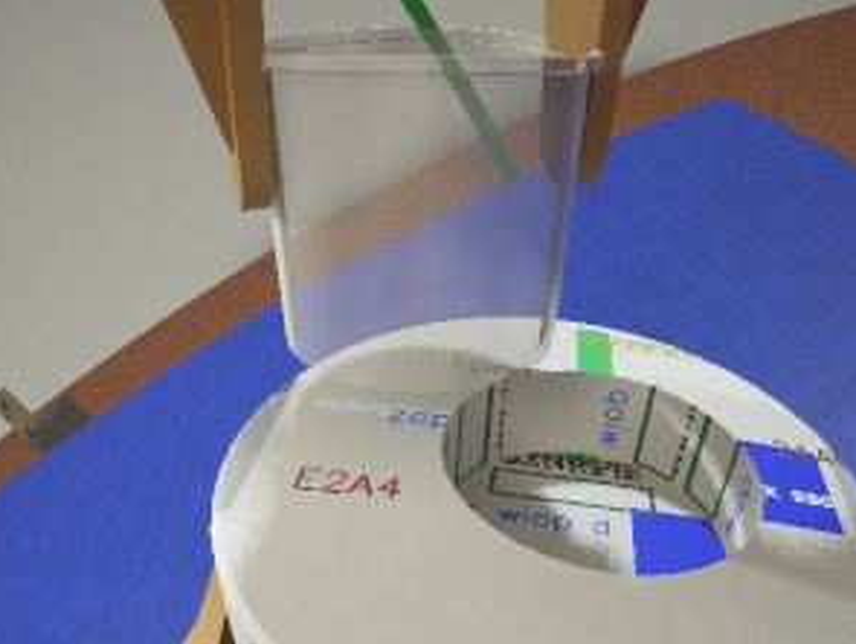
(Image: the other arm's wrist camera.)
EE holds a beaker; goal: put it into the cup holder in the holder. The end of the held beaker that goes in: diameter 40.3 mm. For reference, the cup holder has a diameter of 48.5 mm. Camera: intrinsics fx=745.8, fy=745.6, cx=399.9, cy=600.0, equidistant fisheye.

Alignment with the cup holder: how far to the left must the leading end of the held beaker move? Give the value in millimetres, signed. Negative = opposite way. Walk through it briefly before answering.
Leading end at (419, 323), cup holder at (606, 455)
Gap along the axis ≈ 11.5 mm
Pushed straight in, it lands at (418, 387)
Its miss has a component of 195.3 px to the left
Scale that way ≈ 6.57 px/mm
Offset = 195.3 / 6.57 = 29.7 mm
So: -29.7
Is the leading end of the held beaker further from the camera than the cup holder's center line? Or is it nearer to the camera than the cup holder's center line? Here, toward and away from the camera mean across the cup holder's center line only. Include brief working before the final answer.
Leading end at (419, 323), cup holder at (606, 455)
Gap along the axis ≈ 11.5 mm
Pushed straight in, it lands at (418, 387)
Its miss has a component of 45.3 px further from the camera
Scale that way ≈ 3.59 px/mm
Offset = 45.3 / 3.59 = 12.6 mm
So: further
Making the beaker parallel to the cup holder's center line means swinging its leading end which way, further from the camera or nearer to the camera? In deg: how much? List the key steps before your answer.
If it were straight, the beaker would be seen about 63° from end-on
It's seen about 63° from end-on
Its tail end leans 63 - 63 = 0°
So: 0°
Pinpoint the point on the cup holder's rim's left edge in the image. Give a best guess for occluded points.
(442, 435)
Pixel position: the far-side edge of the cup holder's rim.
(600, 373)
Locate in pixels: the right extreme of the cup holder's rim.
(761, 480)
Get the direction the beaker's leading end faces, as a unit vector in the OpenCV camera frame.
[0.01, 0.67, 0.74]
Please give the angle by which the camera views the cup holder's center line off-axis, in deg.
55
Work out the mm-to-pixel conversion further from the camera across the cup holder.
4.0
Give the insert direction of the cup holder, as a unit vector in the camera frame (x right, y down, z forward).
[0.00, 0.67, 0.74]
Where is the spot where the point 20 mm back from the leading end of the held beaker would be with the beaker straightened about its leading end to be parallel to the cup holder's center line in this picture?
(422, 199)
